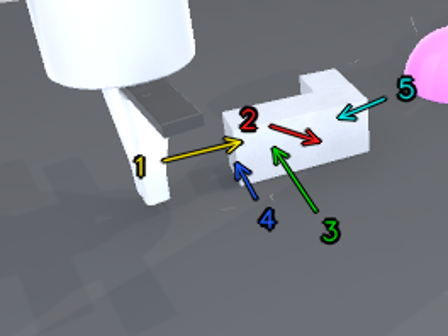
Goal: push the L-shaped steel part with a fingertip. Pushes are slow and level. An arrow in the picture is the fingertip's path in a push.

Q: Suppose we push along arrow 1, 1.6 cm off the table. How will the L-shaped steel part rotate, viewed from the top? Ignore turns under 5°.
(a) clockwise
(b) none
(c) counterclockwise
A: b
